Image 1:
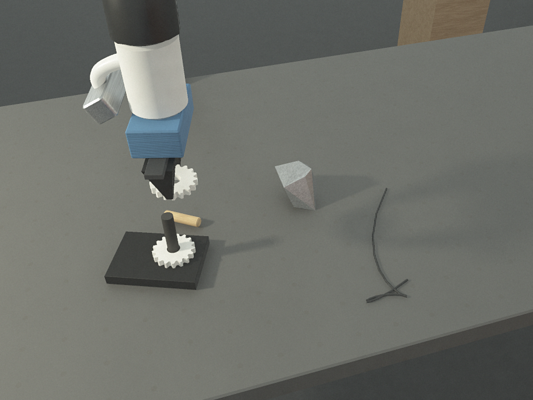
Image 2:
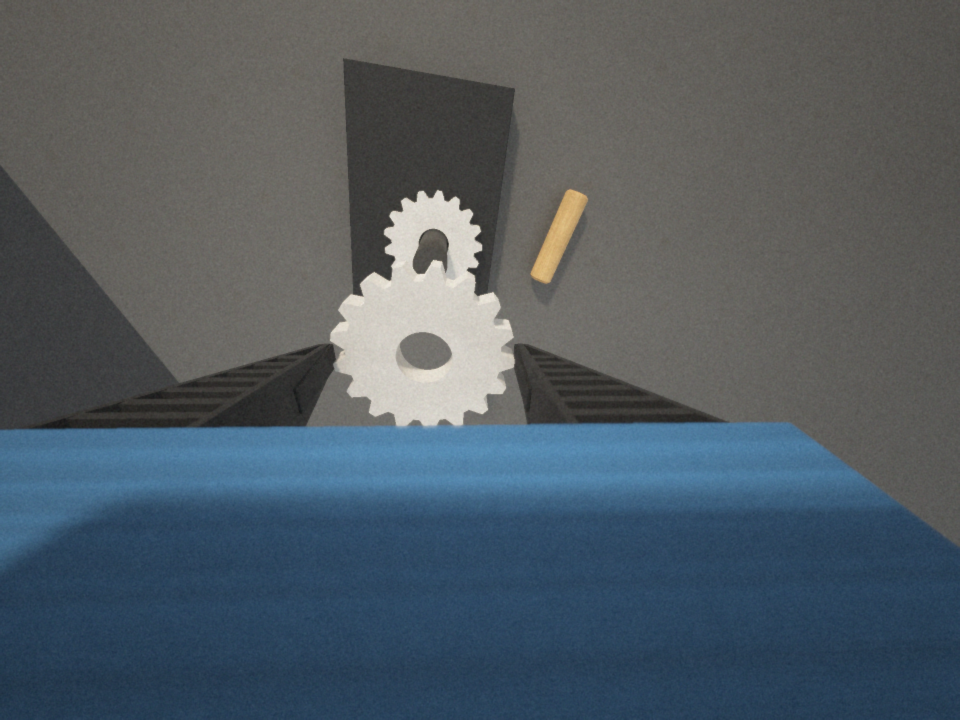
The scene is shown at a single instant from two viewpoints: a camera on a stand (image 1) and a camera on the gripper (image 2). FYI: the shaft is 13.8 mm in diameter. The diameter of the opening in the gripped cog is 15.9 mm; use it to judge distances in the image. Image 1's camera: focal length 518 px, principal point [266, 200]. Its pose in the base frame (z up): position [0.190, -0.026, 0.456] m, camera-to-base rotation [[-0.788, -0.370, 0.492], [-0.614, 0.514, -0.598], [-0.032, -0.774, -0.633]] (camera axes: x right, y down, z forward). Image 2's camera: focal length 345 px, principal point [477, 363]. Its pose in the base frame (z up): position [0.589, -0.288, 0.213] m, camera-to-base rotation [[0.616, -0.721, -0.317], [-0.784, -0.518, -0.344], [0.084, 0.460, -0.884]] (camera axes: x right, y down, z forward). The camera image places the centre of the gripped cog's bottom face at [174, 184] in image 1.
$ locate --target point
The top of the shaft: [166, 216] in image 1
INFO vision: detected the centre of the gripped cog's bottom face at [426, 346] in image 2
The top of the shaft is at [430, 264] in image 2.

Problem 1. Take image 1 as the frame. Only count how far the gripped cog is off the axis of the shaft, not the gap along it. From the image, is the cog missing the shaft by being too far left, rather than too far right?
No
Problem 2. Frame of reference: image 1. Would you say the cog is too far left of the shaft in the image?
No
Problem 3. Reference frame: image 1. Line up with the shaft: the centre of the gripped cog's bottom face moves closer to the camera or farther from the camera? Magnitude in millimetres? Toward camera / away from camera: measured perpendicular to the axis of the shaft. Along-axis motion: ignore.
Farther, 4.0 mm
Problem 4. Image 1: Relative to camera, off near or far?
Near
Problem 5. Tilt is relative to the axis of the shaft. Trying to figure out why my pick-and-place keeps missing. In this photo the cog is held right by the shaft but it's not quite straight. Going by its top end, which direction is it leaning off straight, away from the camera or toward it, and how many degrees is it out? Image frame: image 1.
Toward the camera, 3°
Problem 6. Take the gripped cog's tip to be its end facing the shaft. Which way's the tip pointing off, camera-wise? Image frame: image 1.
Away from the camera.
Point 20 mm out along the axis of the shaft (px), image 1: [164, 202]
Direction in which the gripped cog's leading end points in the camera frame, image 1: [0.03, 0.74, 0.67]
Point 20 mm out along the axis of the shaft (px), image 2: [427, 277]
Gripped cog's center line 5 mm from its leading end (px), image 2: [425, 354]
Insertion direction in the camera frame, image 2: [-0.08, -0.46, 0.88]
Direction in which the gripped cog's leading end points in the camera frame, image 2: [-0.04, -0.47, 0.88]
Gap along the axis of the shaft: 44.8 mm
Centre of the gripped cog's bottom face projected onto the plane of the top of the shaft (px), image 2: [431, 301]
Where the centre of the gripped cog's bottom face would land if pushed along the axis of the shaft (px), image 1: [180, 215]
